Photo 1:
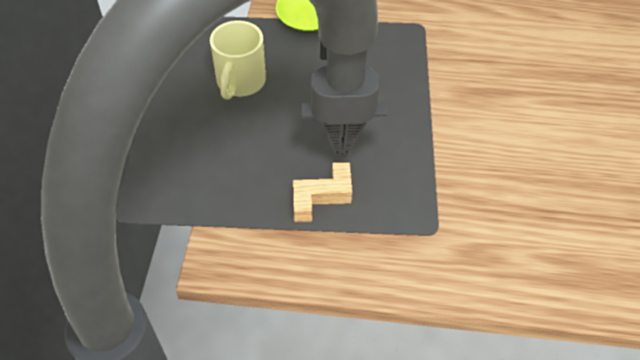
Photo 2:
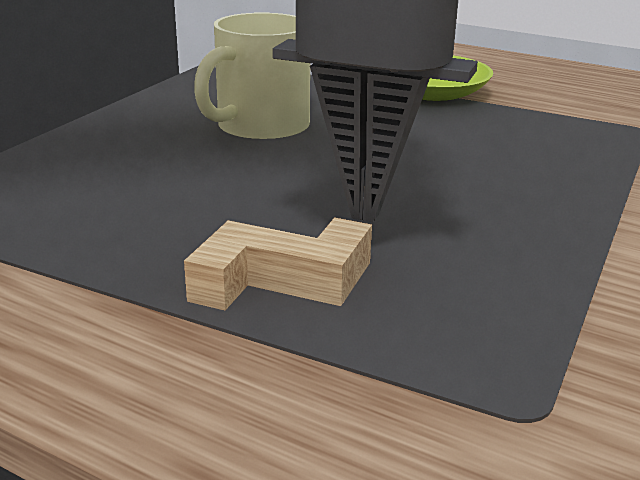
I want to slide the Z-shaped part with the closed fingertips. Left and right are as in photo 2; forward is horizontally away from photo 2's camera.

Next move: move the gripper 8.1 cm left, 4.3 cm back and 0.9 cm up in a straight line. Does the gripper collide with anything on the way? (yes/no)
yes
